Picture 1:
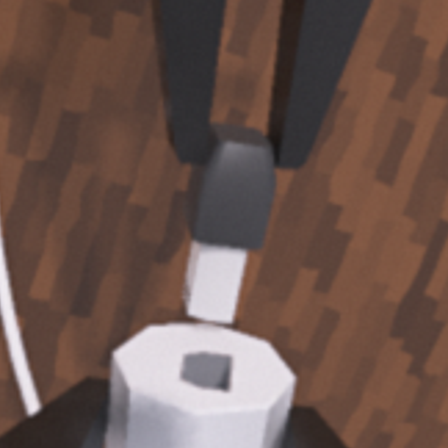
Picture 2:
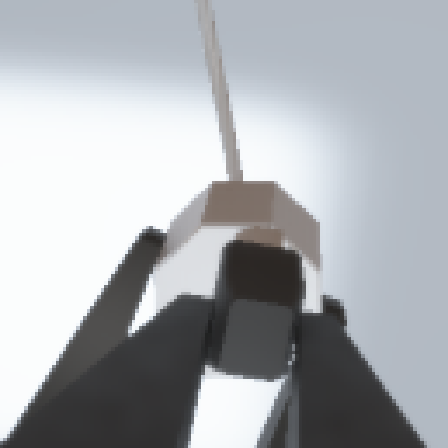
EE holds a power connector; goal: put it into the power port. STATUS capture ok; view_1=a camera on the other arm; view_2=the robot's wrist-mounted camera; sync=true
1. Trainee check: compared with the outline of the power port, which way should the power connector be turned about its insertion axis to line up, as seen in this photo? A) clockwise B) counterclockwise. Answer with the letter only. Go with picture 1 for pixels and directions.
A
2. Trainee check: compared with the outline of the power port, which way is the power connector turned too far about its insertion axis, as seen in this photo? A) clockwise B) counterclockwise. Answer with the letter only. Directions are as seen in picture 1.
B
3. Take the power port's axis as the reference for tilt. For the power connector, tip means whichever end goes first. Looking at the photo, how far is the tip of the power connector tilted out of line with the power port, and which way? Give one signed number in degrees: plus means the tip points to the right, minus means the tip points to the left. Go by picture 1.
-3.1°
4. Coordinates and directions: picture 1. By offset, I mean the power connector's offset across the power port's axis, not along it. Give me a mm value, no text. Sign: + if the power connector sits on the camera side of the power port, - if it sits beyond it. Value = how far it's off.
-15
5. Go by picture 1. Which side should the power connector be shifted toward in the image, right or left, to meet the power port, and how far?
Right, 2 mm
